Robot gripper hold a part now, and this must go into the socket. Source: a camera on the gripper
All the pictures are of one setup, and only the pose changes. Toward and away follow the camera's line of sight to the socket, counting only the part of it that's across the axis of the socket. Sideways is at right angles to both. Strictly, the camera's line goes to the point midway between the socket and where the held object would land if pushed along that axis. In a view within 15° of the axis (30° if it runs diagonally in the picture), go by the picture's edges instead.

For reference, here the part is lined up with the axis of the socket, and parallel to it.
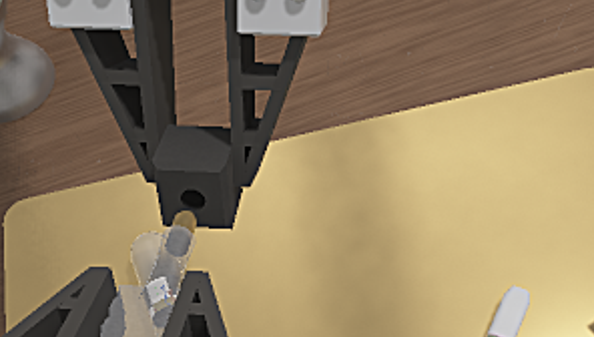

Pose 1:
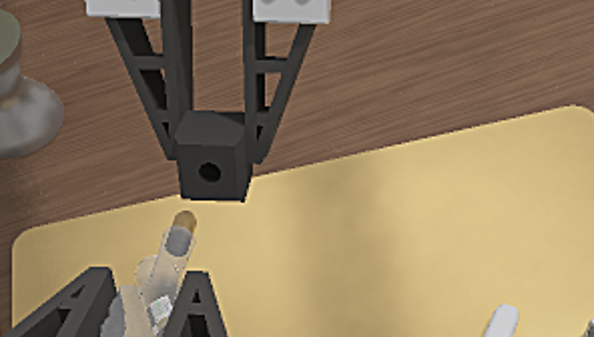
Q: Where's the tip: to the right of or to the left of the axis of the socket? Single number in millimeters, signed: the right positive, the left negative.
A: -1
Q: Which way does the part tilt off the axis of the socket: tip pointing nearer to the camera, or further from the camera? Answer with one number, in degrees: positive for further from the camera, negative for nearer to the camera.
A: -4.6
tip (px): [187, 215]
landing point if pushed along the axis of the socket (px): [208, 162]
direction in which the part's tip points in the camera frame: [0.07, -0.69, 0.72]

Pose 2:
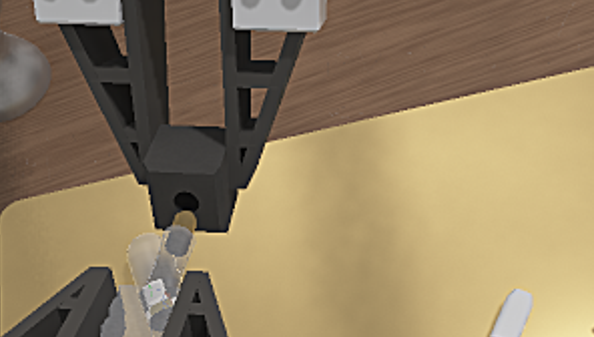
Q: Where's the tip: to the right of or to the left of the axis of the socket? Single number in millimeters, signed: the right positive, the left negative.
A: 1
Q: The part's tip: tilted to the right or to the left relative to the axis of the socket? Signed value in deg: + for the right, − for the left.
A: 0.0
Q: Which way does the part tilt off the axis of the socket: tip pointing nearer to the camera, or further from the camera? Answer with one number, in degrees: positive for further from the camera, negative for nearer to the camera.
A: 0.0
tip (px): [187, 215]
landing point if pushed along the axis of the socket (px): [187, 215]
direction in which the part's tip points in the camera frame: [0.07, -0.69, 0.72]

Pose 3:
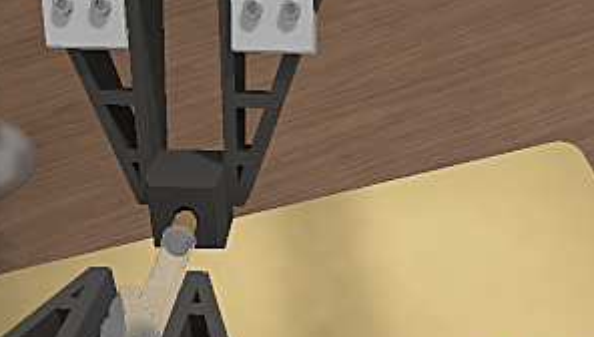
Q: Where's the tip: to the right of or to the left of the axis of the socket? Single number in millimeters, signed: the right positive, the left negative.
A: 0
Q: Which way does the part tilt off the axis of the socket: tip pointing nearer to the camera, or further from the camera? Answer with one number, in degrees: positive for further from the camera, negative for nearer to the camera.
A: -7.9
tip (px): [187, 215]
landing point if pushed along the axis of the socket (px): [189, 209]
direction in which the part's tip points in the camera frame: [0.07, -0.69, 0.72]

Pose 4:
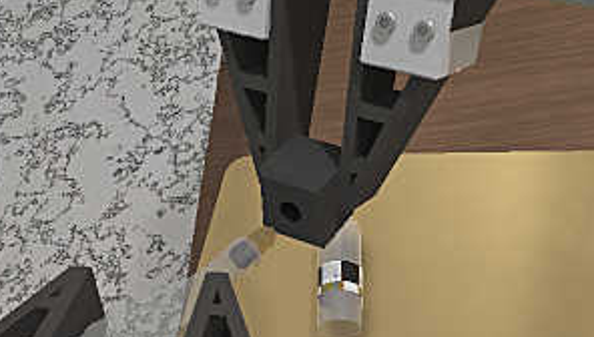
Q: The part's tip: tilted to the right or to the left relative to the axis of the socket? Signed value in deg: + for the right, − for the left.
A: 5.5
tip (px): [270, 232]
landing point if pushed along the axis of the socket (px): [296, 204]
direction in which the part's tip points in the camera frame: [0.53, -0.56, 0.63]

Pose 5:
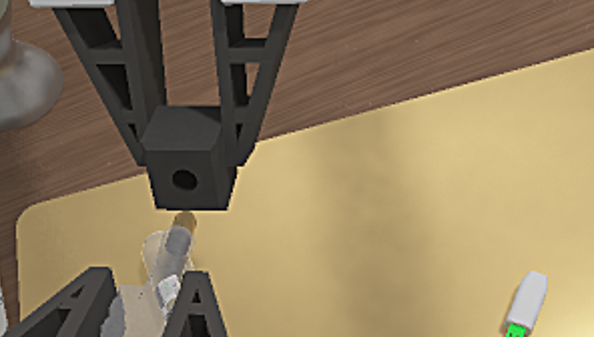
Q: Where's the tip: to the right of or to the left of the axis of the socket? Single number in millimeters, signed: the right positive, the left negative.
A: 3
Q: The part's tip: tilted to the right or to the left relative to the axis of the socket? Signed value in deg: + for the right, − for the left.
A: 0.0
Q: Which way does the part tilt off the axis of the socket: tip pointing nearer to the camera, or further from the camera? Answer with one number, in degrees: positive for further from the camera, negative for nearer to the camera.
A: 0.0
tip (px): [187, 215]
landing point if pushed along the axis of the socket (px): [191, 203]
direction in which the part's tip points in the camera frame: [0.07, -0.69, 0.72]

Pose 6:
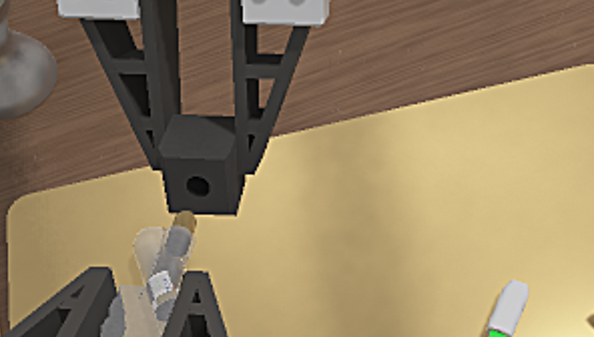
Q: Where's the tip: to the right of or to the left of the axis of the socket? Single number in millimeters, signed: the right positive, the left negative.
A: 0
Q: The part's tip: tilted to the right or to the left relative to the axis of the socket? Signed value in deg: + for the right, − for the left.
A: 0.0
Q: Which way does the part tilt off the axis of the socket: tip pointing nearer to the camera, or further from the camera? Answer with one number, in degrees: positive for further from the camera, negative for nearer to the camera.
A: 0.0
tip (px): [187, 215]
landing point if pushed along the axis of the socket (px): [197, 186]
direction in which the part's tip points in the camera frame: [0.07, -0.69, 0.72]

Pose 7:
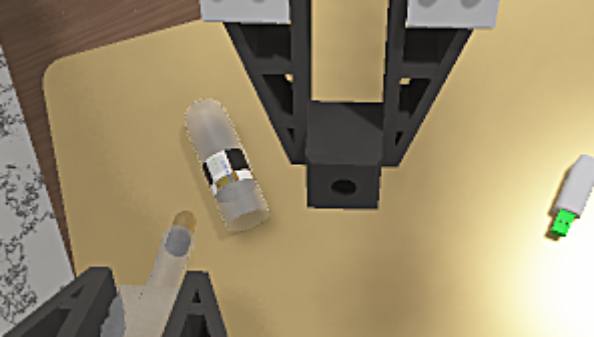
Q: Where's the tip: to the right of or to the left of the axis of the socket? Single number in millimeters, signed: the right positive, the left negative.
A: -34
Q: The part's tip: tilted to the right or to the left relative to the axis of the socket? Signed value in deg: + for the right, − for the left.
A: 3.3
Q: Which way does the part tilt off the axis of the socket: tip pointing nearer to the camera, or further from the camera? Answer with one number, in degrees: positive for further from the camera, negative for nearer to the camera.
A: 15.7
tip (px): [187, 215]
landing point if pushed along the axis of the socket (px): [192, 186]
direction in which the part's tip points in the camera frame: [0.07, -0.69, 0.72]
